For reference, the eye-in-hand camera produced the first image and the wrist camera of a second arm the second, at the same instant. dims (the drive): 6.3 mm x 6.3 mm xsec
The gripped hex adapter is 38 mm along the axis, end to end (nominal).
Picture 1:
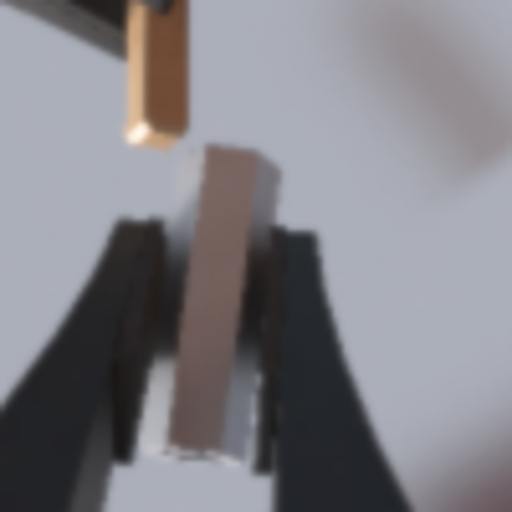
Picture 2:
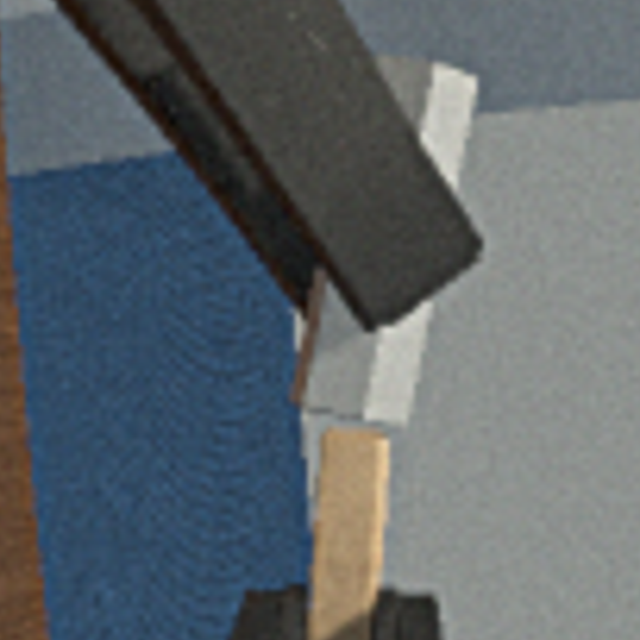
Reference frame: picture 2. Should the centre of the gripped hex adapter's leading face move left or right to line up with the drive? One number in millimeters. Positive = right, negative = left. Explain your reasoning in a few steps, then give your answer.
Leading end at (347, 415), drive at (356, 430)
Gap along the axis ≈ 2.1 mm
Pushed straight on, it lands at (345, 435)
Its miss has a component of 10.5 px left
Scale that way ≈ 9.6 px/mm
Offset = 10.5 / 9.6 = 1.1 mm
Answer: 1.1

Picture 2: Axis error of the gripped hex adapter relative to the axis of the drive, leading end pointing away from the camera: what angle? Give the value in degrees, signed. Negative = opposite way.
7

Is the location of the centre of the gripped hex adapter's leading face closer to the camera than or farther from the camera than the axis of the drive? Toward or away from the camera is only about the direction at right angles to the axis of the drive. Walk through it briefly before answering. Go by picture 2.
Picture 2: leading end at (347, 415), drive at (356, 430)
Picture 1: leading end at (230, 161), drive at (157, 141)
Let g be the gap along the axis, d the offset away from picture 2's camera, and s the offset to the right in picture 2
s ≈ -1.1 mm
In picture 2 it looks 1.6 mm out along the axis: 1.0 g - 0.06 d = 1.6
In picture 1 it looks 9.3 mm across the axis (right is positive): 0.96 d - 0.27 s = 9.3
Solving: g = 2.2 mm, d = 9.4 mm
Answer: Farther

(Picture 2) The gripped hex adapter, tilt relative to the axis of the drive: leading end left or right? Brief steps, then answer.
Leading end at (347, 415)
30 mm back along its center line: (403, 141)
If it were straight, that would be at (368, 142)
The difference has a component of 34.7 px right
At about 9.32 px/mm, that's 34.7 / 9.32 = 3.7 mm
Its back end leans asin(3.7 / 30) = 7° that way, so its leading end points left
Answer: Left
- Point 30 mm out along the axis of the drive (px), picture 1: (158, 369)
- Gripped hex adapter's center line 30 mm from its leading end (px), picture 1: (200, 391)
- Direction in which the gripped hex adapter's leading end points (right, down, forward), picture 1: [0.11, -0.96, 0.27]
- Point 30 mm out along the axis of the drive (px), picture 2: (378, 142)
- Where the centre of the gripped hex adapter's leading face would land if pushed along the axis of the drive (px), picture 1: (230, 145)

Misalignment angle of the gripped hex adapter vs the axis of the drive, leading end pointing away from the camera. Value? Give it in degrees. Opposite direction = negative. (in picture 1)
-5

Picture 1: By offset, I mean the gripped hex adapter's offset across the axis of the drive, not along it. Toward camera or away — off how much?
1.7 mm away from the camera.
